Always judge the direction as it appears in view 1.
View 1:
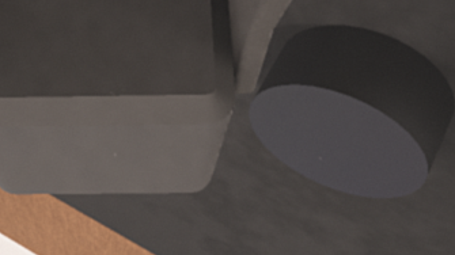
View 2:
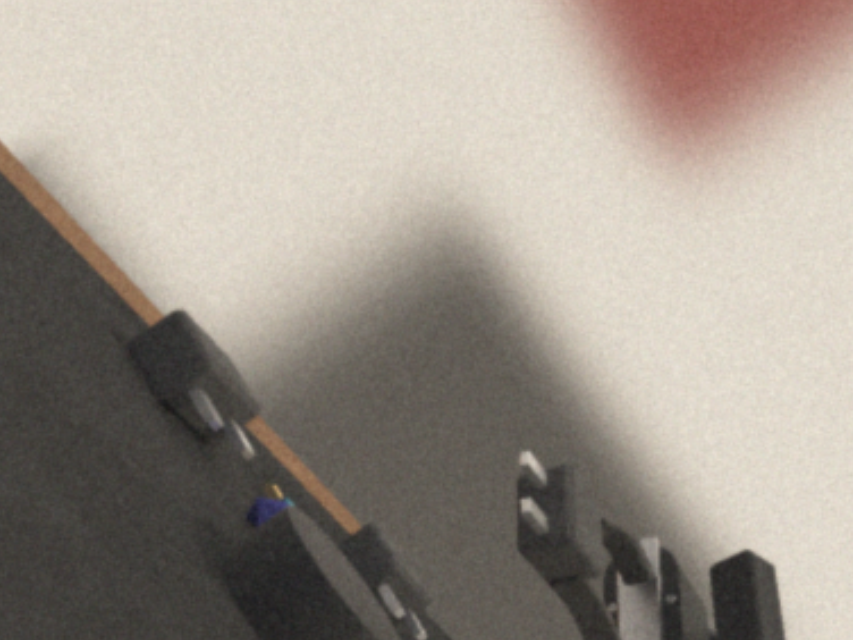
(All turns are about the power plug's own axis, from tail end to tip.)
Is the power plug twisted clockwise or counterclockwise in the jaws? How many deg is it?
clockwise, 2°
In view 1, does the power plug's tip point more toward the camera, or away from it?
away
